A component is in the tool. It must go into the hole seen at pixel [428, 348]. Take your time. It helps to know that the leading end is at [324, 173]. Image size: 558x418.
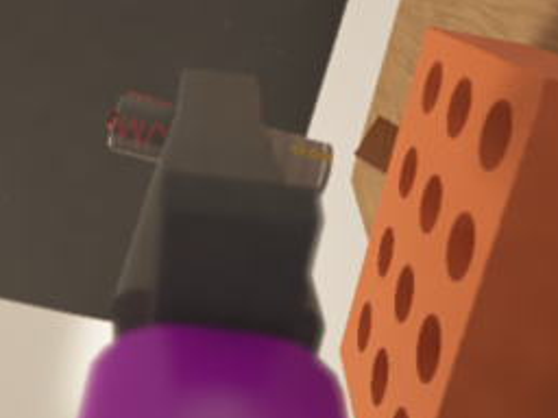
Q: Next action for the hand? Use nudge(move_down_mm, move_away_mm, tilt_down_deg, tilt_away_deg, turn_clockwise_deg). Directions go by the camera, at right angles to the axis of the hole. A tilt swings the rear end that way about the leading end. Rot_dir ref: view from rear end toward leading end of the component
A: nudge(33.4, -4.7, 3, 4, 0)
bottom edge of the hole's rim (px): [422, 383]
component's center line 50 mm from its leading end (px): [116, 119]
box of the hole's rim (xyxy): [416, 313, 441, 384]
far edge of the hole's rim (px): [417, 342]
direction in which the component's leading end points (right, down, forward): [0.97, 0.25, 0.00]
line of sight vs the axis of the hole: 70.8°
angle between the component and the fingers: 92.7°
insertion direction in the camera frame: [0.98, 0.20, -0.06]
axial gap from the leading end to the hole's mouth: 28 mm
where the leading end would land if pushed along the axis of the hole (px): [443, 197]
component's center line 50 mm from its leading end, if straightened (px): [115, 131]
